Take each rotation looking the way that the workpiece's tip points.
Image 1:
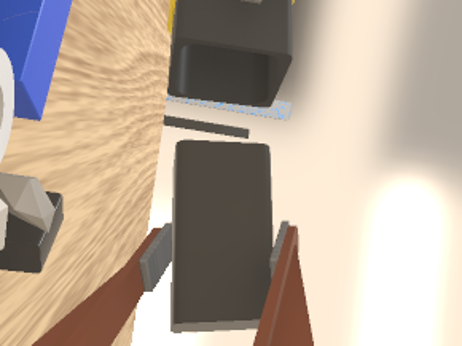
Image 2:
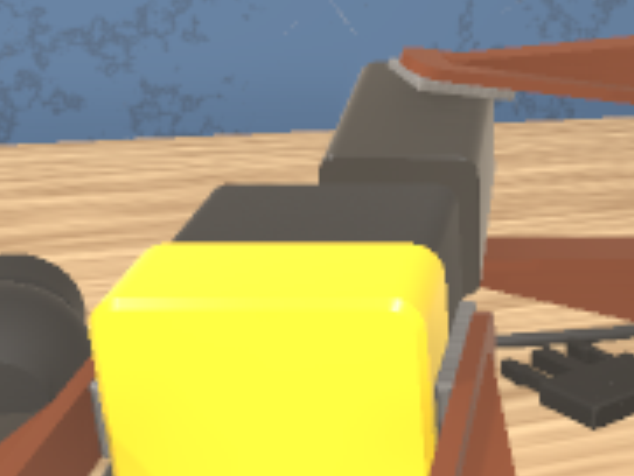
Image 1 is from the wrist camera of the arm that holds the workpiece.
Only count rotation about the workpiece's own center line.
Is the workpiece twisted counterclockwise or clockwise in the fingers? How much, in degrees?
Clockwise, 19.9 deg
